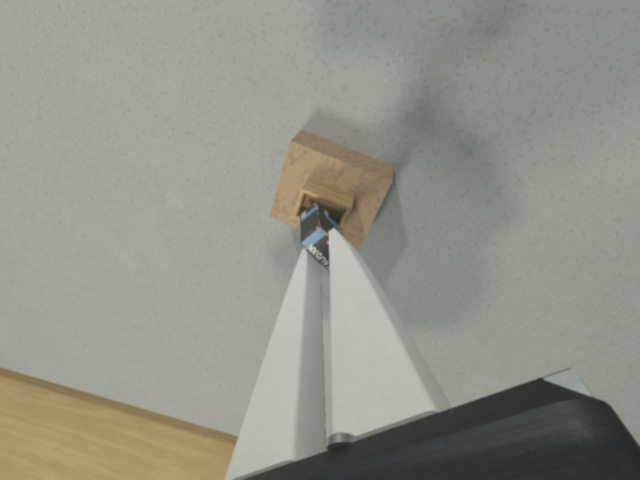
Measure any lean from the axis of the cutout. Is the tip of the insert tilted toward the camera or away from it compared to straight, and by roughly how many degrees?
Away from the camera, 9°
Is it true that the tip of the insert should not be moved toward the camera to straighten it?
No
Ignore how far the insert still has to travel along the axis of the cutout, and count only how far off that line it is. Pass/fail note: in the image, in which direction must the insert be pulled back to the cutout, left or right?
Left
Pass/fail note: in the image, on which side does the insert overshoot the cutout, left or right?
Right
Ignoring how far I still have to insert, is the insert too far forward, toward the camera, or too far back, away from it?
It's too far back.
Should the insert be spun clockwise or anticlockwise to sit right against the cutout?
anticlockwise
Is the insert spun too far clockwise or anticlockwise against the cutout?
clockwise
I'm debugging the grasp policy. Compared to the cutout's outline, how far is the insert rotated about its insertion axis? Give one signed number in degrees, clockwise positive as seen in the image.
30°
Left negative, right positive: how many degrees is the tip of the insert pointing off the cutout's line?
-11°
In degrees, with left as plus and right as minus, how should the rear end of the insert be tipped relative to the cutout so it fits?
+11°
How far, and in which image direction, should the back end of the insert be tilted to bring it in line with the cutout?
11° to the left
